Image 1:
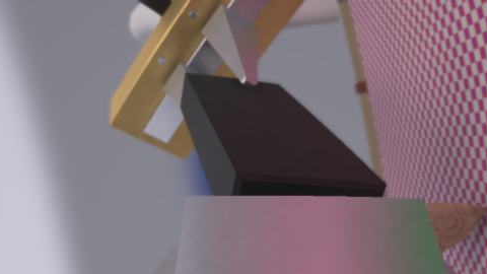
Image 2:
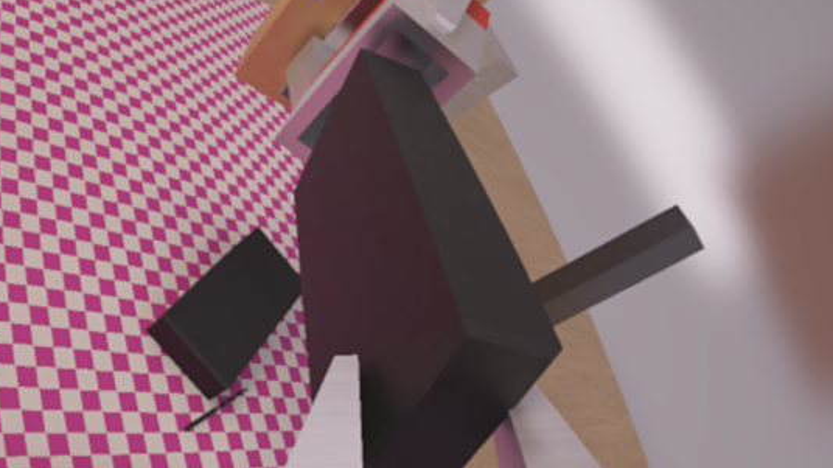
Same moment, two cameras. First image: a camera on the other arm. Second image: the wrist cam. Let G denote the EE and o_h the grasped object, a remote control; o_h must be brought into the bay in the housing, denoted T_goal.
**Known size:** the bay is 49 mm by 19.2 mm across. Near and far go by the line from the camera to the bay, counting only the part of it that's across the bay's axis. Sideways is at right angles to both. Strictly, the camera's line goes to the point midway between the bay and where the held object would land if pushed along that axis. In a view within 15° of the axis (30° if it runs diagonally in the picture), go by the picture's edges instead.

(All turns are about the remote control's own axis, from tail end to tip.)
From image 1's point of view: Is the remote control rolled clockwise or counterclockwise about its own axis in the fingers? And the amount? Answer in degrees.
24° counterclockwise
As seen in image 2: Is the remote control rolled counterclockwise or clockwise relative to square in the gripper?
clockwise
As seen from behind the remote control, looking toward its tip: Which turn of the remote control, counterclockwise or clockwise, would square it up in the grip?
counterclockwise
